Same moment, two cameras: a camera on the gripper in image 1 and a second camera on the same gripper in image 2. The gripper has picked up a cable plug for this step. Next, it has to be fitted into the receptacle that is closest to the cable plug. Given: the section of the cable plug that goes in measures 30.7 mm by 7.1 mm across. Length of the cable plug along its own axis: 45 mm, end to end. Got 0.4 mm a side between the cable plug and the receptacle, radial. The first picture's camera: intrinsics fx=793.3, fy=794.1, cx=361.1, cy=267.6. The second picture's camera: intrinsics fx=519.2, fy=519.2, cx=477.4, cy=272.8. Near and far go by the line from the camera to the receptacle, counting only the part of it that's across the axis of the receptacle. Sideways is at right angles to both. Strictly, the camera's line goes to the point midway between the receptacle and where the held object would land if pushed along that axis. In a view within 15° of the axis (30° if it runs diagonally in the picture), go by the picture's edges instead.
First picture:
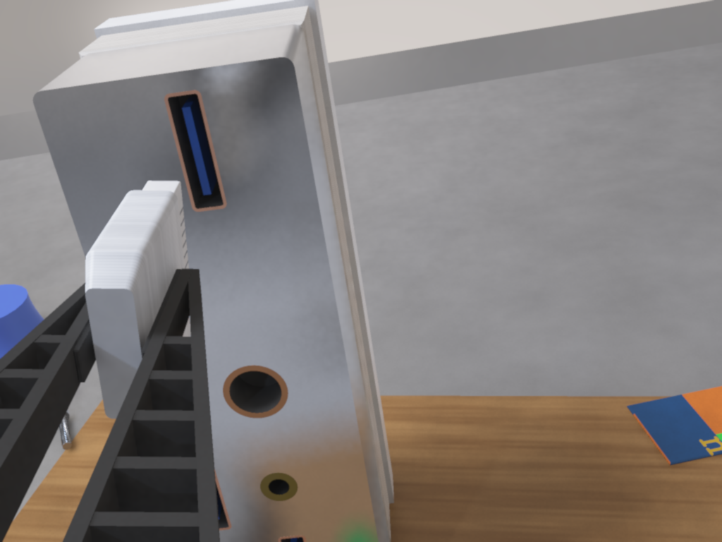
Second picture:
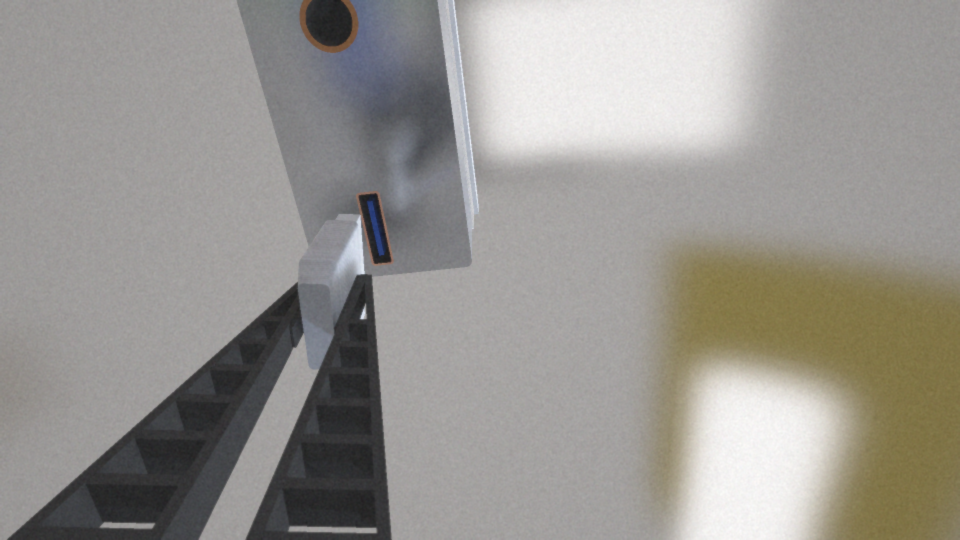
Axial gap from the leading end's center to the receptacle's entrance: 39.9 mm
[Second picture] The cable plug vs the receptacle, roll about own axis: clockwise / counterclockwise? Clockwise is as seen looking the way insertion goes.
Clockwise
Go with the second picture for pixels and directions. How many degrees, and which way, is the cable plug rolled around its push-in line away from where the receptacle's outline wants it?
9° clockwise.
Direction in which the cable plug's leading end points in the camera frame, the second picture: [-0.01, -0.47, 0.88]
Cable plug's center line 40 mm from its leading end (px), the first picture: (125, 342)
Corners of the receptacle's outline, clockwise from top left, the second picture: (357, 195), (377, 192), (392, 262), (373, 264)
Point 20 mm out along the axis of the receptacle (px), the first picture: (181, 181)
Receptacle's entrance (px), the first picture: (196, 153)
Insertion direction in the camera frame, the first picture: [-0.01, -0.47, 0.88]
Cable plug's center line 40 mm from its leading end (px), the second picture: (323, 319)
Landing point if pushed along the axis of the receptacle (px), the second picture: (372, 213)
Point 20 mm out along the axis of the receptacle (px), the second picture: (366, 250)
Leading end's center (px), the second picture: (352, 255)
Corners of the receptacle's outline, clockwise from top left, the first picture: (167, 97), (197, 93), (224, 205), (195, 209)
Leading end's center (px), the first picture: (170, 244)
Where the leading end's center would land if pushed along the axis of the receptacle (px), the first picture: (201, 179)
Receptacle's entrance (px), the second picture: (375, 229)
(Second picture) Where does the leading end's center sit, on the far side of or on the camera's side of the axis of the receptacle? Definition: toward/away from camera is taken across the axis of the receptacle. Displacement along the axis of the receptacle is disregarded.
Camera's side
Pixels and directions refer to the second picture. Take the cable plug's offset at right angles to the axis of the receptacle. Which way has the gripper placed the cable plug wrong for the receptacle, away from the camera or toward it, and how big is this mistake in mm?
Toward the camera, 6.3 mm.
